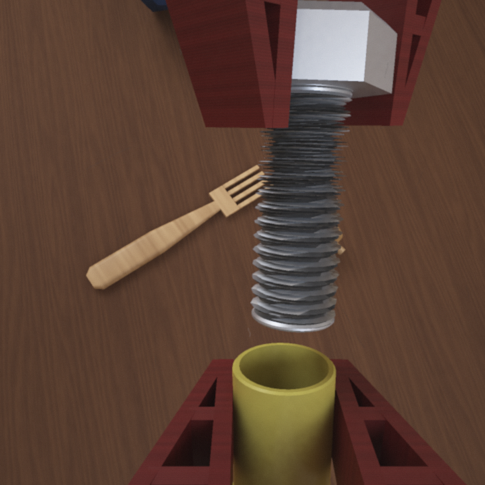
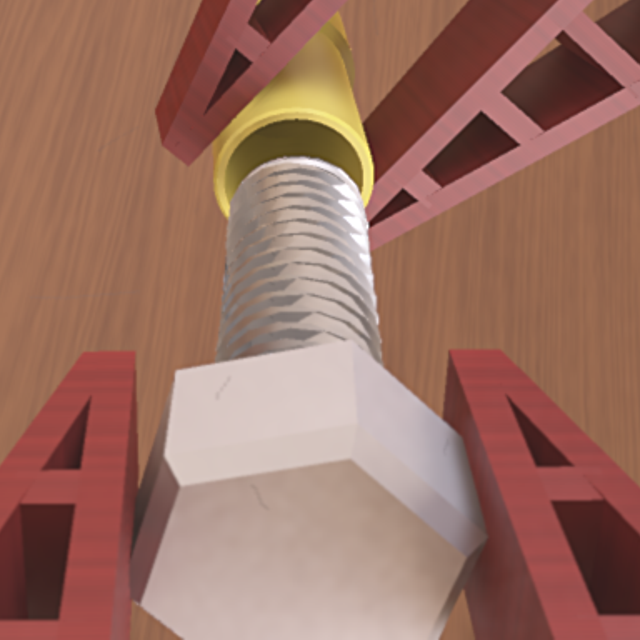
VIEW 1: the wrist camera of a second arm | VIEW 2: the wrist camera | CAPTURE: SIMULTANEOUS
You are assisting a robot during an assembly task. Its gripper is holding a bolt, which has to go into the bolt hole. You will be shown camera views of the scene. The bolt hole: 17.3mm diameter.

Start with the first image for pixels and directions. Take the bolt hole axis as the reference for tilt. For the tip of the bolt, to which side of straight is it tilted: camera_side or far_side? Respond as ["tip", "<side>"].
["tip", "camera_side"]

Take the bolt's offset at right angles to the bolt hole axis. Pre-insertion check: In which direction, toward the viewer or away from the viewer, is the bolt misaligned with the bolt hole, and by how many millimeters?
Toward the viewer, 1 mm

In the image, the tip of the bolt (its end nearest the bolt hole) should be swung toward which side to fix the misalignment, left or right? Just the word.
right

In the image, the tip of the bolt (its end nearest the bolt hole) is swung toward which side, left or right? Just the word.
left

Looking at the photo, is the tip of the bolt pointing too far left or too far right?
It's pointing too far left.

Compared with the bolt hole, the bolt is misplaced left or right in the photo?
Right

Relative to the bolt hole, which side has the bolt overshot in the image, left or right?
Right
